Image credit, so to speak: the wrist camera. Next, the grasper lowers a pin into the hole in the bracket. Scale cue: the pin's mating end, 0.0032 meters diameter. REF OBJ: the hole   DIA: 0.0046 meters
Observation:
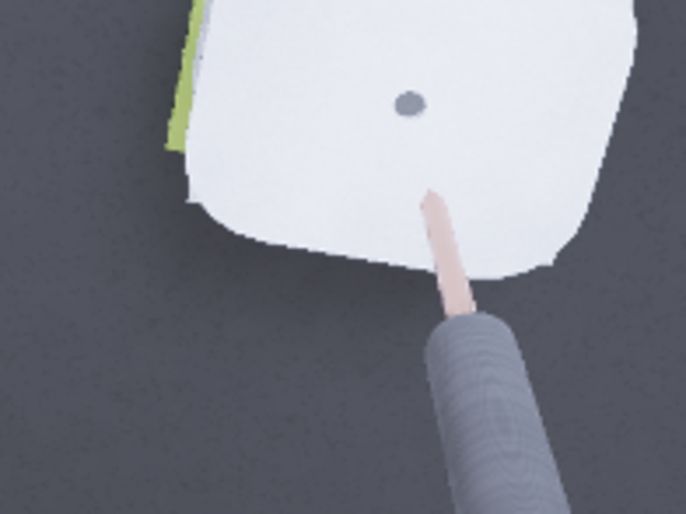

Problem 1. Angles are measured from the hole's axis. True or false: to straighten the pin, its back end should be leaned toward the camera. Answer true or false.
false
